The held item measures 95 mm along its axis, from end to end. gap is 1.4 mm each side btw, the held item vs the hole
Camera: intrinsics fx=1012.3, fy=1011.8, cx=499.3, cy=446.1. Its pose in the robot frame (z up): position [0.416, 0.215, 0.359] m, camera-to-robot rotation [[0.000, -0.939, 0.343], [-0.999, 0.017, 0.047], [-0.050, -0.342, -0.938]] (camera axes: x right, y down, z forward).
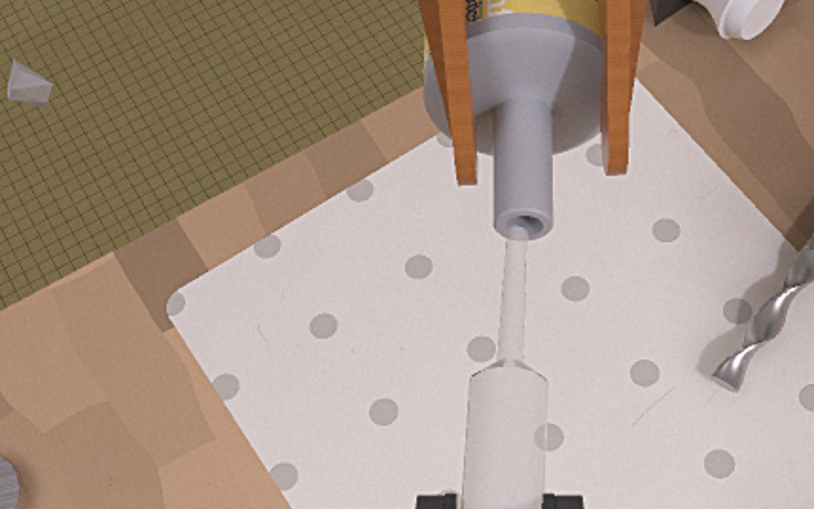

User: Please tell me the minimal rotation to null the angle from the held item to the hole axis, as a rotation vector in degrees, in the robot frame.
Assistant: [0, 0, 3]
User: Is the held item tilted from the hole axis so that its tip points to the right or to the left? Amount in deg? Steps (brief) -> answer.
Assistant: Tip at (517,232)
30 mm back along its center line: (506,420)
If it were straight, that would be at (518,420)
The difference has a component of 11.3 px to the left
At about 7.21 px/mm, that's 11.3 / 7.21 = 1.6 mm
Its back end leans asin(1.6 / 30) = 3° that way, so its tip points to the right
So: right, 3°
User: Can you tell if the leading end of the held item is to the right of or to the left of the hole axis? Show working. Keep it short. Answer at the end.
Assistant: Tip at (517,232), hole at (523,226)
Gap along the axis ≈ 11.4 mm
Pushed straight in, it lands at (516,166)
Its miss has a component of 6.3 px to the left
Scale that way ≈ 6.24 px/mm
Offset = 6.3 / 6.24 = 1.0 mm
So: left
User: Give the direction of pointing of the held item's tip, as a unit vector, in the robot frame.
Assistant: [1.00, -0.05, 0.01]
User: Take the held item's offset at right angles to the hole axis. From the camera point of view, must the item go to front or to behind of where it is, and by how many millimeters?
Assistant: To behind, 17.0 mm
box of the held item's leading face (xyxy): [506, 226, 527, 237]
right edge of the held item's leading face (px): (527,232)
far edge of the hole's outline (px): (523,237)
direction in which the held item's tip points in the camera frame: [0.05, -0.94, 0.33]
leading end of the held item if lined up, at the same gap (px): (524,286)
